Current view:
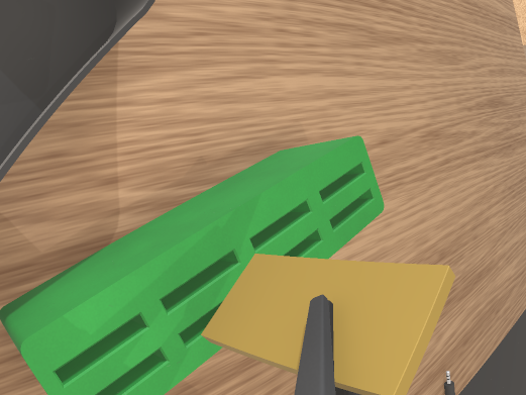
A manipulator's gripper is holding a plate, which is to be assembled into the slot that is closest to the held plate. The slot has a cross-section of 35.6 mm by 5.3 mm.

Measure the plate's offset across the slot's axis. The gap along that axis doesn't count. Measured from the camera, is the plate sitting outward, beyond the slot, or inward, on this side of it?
Outward
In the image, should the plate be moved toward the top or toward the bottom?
Top
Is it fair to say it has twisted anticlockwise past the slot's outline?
Yes
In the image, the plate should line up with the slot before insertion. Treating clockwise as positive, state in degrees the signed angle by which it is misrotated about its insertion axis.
-21°
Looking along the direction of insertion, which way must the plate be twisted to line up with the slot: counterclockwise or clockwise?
clockwise
